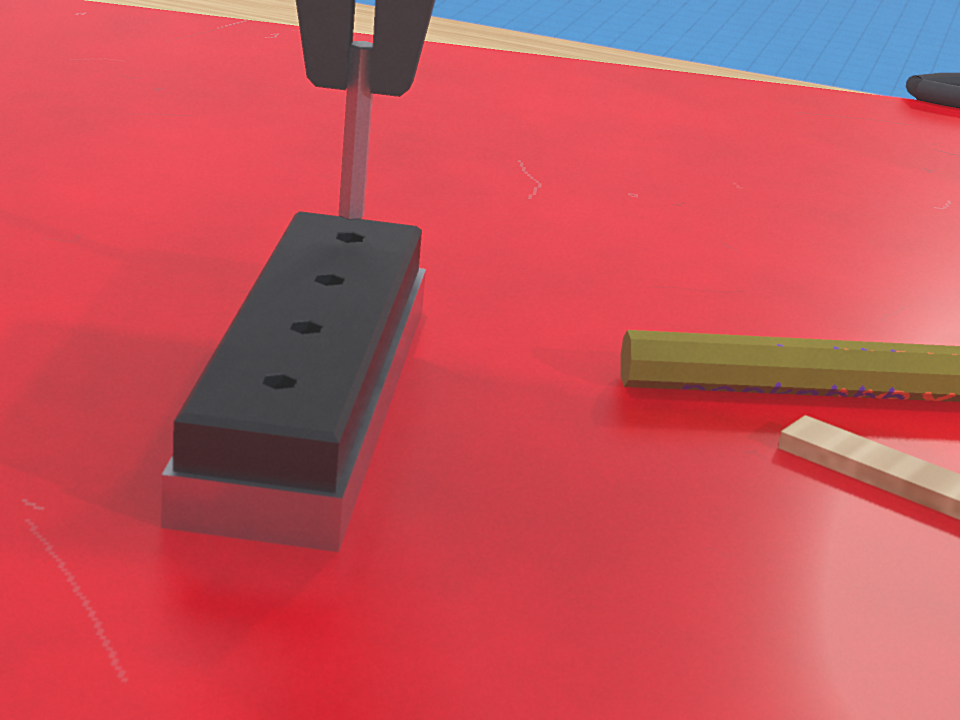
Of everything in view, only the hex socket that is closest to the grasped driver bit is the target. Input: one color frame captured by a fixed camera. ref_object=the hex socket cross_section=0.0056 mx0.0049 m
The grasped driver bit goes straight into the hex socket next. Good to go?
Yes. It's lined up and straight, so slide it straight in.

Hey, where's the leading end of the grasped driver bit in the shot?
(351, 215)

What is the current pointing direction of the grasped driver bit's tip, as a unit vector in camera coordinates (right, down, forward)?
[-0.09, 0.90, 0.42]

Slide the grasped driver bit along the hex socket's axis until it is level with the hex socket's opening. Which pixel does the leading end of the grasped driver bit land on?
(349, 236)
